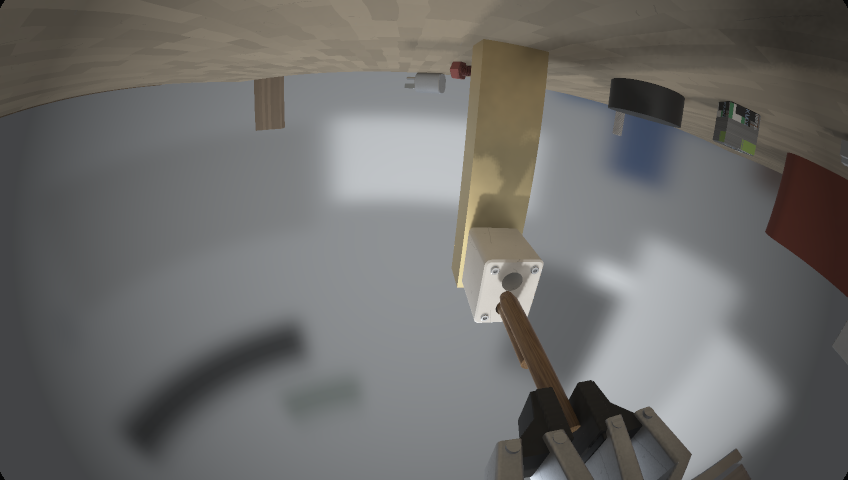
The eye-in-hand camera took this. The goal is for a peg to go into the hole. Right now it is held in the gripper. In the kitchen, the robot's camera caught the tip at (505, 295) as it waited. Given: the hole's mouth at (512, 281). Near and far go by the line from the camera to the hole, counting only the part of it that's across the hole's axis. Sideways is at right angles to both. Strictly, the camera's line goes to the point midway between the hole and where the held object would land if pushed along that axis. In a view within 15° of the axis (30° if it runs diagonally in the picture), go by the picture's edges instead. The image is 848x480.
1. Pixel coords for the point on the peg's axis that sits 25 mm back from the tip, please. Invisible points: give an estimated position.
(523, 332)
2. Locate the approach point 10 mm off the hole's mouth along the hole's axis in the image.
(518, 292)
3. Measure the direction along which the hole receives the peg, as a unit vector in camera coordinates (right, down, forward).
[-0.08, -0.45, 0.89]
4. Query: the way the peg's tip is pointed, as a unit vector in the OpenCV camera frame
[-0.14, -0.54, 0.83]
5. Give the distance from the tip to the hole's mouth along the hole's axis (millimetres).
9.2
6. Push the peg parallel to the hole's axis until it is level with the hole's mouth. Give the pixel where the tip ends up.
(500, 285)
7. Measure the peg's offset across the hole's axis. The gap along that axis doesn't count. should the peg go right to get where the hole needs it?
yes
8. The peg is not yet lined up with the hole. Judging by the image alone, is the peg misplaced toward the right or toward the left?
Toward the left
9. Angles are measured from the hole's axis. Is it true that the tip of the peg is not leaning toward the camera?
No
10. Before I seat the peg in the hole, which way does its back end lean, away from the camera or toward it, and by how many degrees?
Away from the camera, by 7 degrees.
